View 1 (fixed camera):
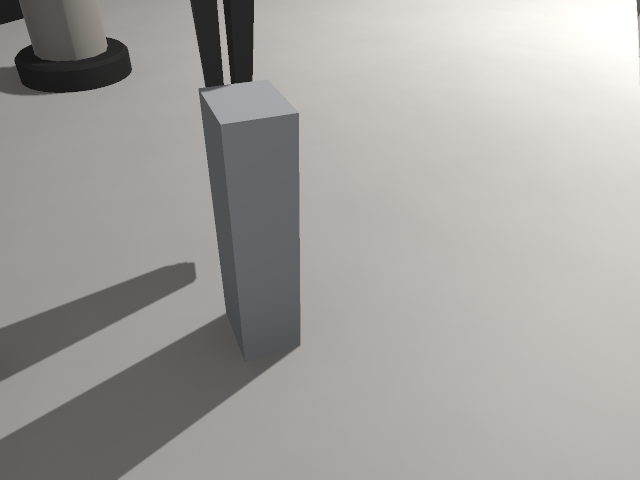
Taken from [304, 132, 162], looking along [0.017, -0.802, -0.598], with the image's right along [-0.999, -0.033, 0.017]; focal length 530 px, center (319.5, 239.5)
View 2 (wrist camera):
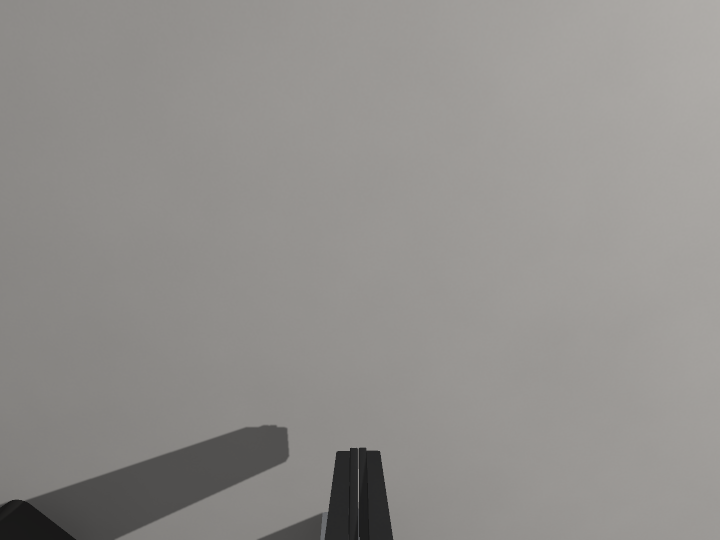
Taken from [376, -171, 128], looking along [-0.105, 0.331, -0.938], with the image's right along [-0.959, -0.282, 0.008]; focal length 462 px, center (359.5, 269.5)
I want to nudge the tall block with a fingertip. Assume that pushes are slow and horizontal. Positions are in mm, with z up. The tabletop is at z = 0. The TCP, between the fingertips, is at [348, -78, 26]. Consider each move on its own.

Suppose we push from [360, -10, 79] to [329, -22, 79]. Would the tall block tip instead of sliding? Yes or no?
Yes

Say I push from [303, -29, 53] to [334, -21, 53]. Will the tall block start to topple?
Yes
